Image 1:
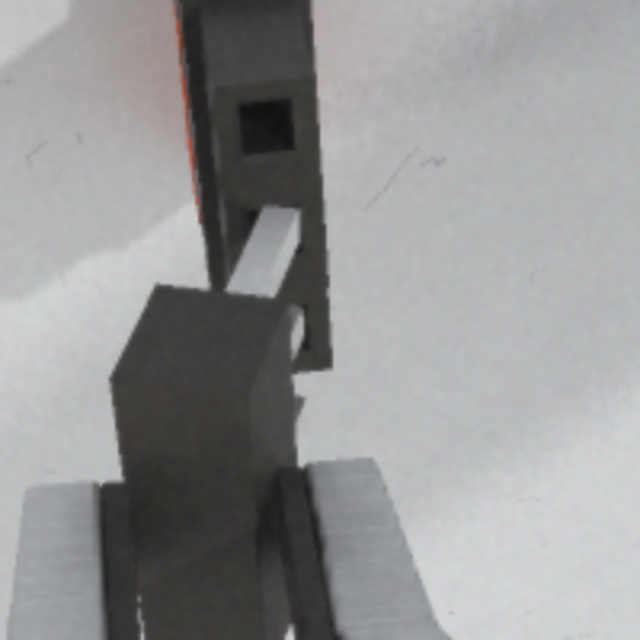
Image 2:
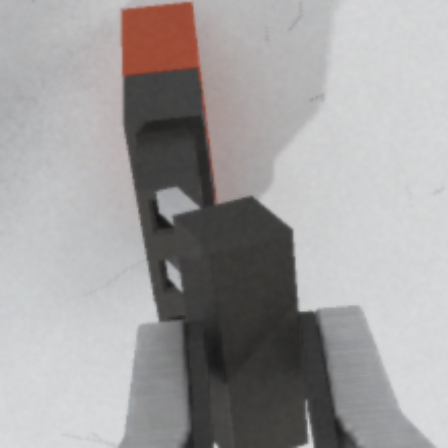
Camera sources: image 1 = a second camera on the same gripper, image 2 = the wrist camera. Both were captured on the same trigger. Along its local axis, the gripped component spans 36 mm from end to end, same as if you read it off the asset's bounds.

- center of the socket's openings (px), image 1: (276, 236)
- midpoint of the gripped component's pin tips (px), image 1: (287, 318)
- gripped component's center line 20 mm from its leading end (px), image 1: (237, 436)
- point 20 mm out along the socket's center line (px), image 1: (295, 330)
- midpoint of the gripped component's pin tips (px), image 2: (176, 265)
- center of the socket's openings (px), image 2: (180, 275)
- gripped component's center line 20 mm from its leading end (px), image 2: (221, 311)
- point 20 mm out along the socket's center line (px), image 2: (184, 339)
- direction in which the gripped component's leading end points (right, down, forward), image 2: [-0.43, -0.50, 0.75]
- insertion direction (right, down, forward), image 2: [-0.09, -0.66, 0.74]
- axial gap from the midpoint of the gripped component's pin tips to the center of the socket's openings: 7 mm
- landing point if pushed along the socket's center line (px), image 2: (175, 244)
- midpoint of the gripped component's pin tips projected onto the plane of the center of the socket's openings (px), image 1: (280, 287)
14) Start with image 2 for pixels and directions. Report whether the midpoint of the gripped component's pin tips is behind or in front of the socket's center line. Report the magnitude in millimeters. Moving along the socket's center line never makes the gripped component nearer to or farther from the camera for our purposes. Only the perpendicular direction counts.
6 mm in front
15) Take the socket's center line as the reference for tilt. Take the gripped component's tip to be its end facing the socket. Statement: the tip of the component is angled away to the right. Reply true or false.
false
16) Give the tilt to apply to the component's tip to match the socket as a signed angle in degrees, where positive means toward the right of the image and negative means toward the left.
+20°
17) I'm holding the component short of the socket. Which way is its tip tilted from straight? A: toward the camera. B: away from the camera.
B
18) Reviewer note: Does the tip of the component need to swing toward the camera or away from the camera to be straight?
The tip needs to swing 8° toward the camera.
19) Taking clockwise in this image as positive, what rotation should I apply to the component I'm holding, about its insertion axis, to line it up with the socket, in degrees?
-2°
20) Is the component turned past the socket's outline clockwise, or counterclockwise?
clockwise
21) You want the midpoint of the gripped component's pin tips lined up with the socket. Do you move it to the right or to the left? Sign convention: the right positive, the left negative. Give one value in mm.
1
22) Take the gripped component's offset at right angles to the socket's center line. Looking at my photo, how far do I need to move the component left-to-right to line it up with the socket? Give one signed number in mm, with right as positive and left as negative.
+1 mm
